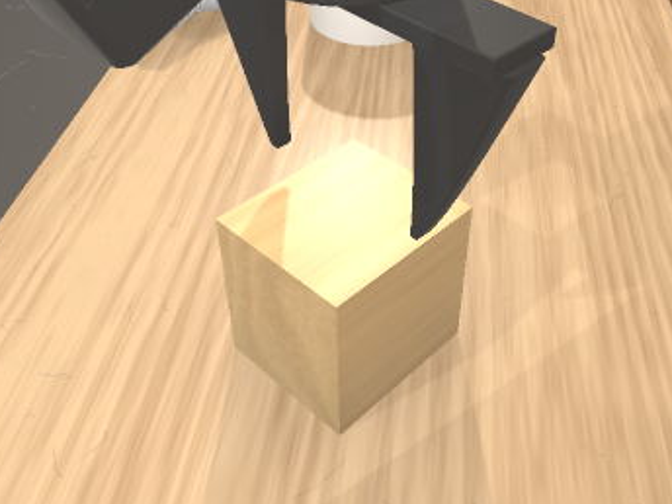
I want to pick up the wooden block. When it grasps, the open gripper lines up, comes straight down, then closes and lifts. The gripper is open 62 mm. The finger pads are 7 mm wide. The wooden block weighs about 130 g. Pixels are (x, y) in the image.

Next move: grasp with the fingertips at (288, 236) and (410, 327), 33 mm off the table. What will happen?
It's held firmly, and lifts cleanly.
